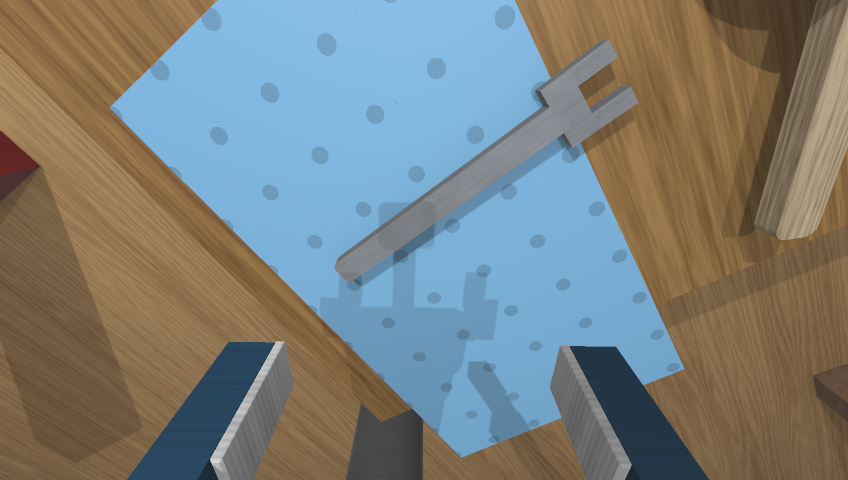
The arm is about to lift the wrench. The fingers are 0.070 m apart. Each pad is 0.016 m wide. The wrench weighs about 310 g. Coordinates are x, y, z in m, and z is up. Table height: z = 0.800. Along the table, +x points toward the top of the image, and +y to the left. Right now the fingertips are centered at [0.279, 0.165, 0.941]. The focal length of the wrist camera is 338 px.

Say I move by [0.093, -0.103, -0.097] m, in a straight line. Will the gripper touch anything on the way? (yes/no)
no

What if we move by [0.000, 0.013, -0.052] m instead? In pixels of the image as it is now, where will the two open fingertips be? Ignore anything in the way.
[305, 263] and [478, 265]

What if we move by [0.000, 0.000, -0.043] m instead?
[331, 276] and [515, 278]

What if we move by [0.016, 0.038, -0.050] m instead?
[229, 230] and [414, 233]

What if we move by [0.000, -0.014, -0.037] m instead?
[364, 285] and [557, 288]
